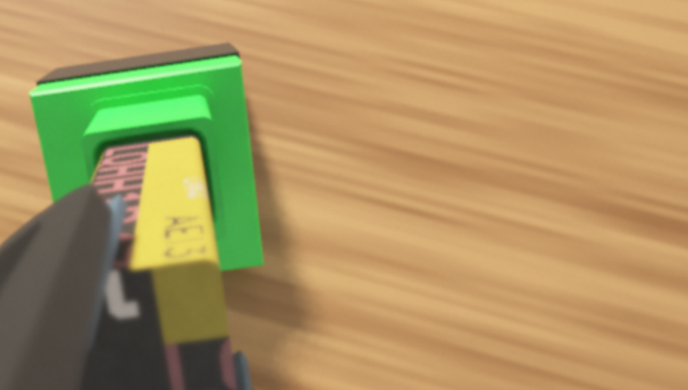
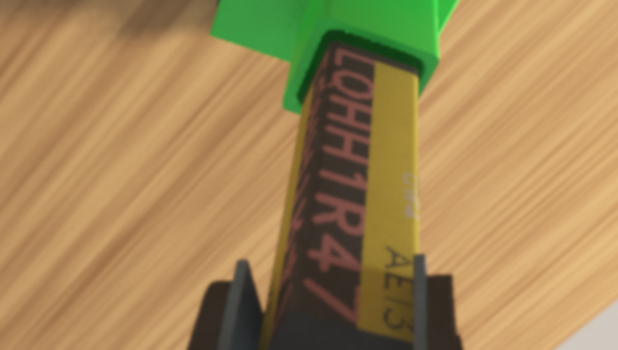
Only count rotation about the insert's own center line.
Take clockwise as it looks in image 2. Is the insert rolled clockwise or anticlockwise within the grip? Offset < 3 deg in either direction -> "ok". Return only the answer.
Clockwise
